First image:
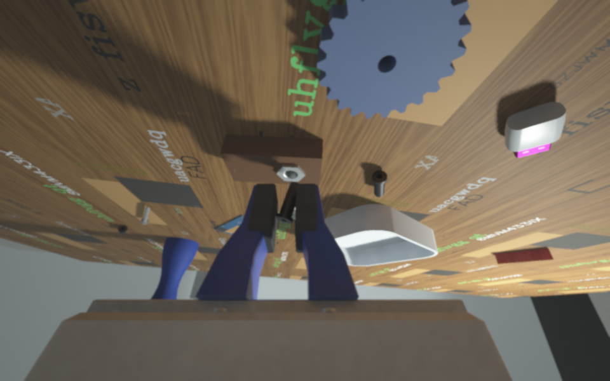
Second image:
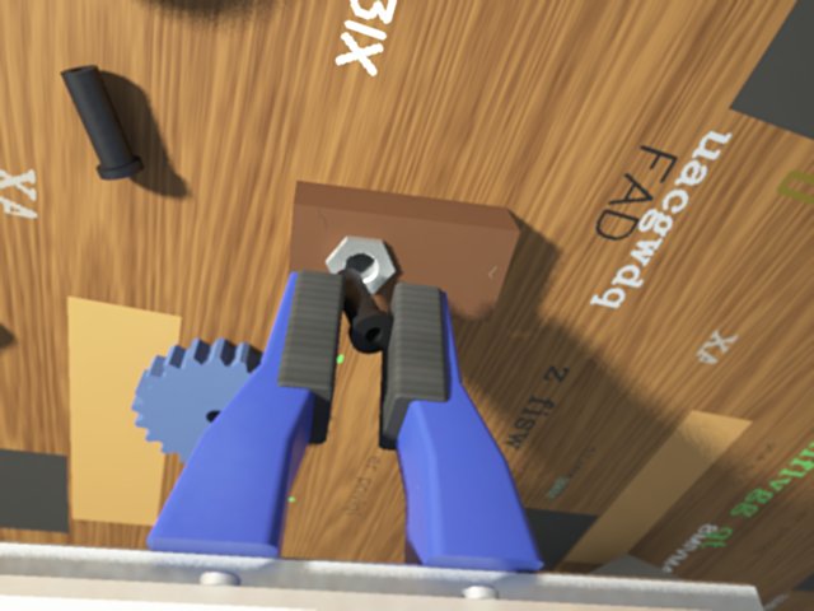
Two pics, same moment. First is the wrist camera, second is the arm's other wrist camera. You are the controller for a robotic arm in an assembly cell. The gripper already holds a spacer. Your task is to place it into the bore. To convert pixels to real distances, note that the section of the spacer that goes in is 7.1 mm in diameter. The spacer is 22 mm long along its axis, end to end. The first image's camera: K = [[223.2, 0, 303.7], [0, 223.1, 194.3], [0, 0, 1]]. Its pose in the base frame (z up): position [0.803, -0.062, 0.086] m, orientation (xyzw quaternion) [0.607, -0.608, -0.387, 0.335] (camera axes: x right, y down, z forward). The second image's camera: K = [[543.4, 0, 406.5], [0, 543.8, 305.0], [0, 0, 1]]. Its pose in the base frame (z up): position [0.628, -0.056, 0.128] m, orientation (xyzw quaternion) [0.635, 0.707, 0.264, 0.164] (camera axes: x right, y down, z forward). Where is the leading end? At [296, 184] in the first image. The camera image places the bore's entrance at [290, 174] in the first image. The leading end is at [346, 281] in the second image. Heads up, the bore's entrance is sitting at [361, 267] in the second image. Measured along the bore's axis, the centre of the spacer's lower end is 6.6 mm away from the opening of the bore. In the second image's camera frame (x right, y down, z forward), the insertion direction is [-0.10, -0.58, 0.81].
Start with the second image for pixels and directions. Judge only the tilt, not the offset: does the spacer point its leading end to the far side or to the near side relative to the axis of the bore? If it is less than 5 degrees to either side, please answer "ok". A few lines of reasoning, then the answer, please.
Leading end at [346, 281]
20 mm back along its center line: [371, 330]
If it were straight, that would be at [348, 336]
The difference has a component of 2.9 px to the near side
At about 3.89 px/mm, that's 2.9 / 3.89 = 0.7 mm
Its tail end leans asin(0.7 / 20) = 2° that way, so its leading end points to the far side
So: ok
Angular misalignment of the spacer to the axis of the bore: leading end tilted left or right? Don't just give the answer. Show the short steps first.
Leading end at [346, 281]
20 mm back along its center line: [371, 330]
If it were straight, that would be at [348, 336]
The difference has a component of 23.5 px right
At about 4.98 px/mm, that's 23.5 / 4.98 = 4.7 mm
Its tail end leans asin(4.7 / 20) = 14° that way, so its leading end points left
So: Left
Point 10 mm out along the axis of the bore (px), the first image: [289, 189]
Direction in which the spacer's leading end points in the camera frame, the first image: [0.29, -0.88, 0.39]
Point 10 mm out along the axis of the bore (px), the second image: [362, 290]
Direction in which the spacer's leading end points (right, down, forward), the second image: [-0.34, -0.52, 0.78]
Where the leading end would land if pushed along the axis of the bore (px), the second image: [346, 266]
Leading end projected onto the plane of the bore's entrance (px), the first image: [297, 174]
